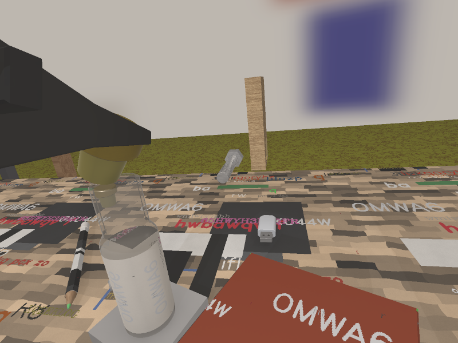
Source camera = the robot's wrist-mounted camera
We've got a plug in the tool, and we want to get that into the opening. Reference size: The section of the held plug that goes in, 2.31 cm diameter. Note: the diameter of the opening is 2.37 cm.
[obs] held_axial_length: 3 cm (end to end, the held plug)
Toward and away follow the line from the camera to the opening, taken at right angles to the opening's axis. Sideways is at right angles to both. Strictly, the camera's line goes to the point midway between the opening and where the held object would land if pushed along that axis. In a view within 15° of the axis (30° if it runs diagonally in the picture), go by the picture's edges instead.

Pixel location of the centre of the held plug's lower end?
(99, 172)
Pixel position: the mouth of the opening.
(114, 181)
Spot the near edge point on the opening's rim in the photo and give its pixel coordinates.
(116, 187)
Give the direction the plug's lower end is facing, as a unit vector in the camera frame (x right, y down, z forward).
[-0.45, 0.79, 0.41]
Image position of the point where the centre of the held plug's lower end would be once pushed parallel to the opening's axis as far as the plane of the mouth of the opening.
(103, 184)
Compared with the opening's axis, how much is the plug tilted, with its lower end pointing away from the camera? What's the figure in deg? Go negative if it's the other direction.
25
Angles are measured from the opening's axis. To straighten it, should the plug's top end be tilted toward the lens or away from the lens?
Away from the lens, 25 degrees.
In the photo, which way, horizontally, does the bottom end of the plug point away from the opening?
Left
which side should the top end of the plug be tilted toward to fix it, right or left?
left
